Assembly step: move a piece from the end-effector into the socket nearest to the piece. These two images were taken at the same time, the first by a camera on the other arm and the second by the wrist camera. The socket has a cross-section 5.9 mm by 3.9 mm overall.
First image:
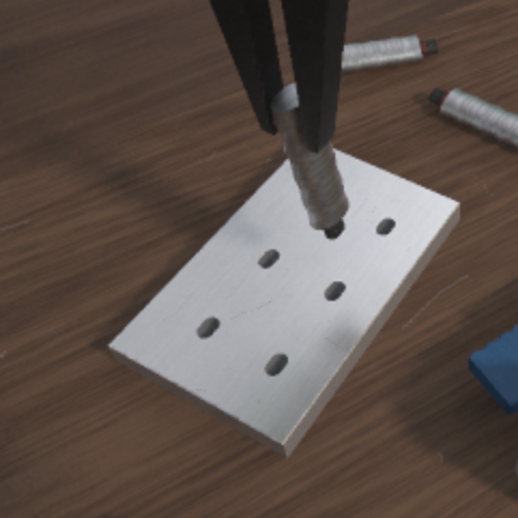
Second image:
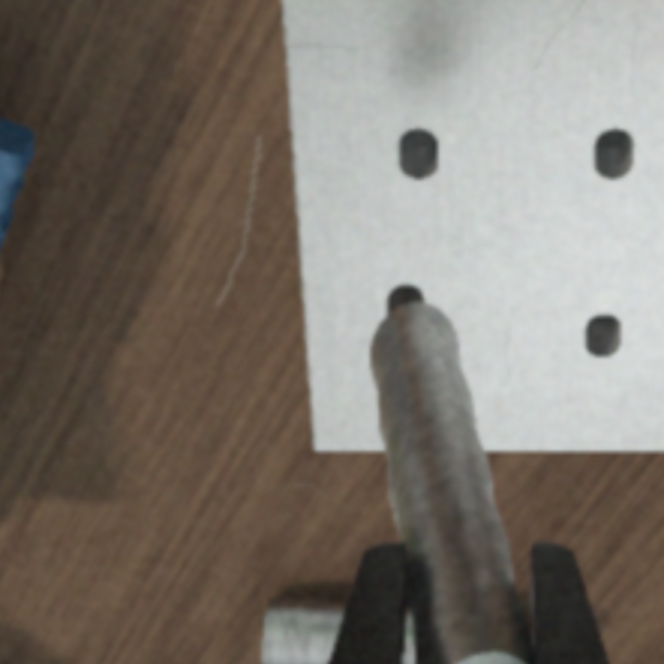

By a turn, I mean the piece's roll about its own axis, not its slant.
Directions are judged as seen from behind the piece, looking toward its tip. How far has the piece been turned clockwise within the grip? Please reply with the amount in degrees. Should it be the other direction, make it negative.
0
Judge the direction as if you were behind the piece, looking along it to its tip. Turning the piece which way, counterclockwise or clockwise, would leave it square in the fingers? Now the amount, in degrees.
0°
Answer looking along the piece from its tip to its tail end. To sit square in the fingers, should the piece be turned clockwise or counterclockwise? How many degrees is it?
0°
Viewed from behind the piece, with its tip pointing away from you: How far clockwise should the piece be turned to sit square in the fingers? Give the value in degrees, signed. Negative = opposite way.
0
